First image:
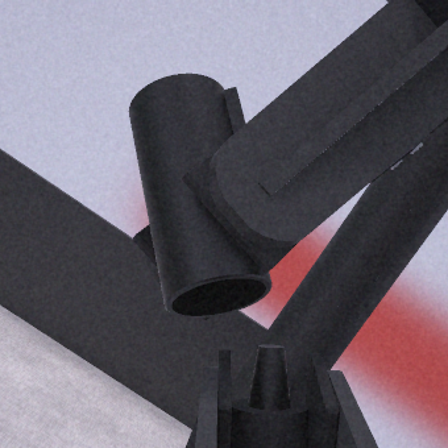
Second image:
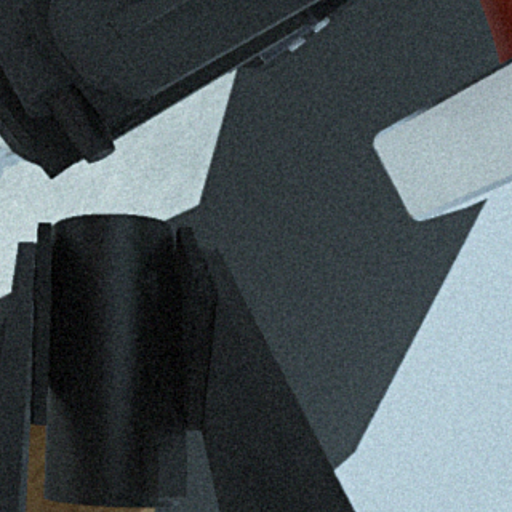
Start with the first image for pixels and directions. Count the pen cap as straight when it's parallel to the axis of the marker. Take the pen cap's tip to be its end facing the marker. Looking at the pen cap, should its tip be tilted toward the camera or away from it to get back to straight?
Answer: away
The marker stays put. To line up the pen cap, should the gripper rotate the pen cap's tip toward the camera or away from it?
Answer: Rotate the tip 23° away from the camera.
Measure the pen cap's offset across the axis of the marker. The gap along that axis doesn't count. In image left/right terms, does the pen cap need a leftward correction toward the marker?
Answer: No
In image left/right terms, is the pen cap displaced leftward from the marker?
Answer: Yes
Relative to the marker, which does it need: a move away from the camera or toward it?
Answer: away
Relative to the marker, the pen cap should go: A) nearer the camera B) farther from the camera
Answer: B
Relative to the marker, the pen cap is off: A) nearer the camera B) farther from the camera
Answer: A
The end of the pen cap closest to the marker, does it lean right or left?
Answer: It leans right.
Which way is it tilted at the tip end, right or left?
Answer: right
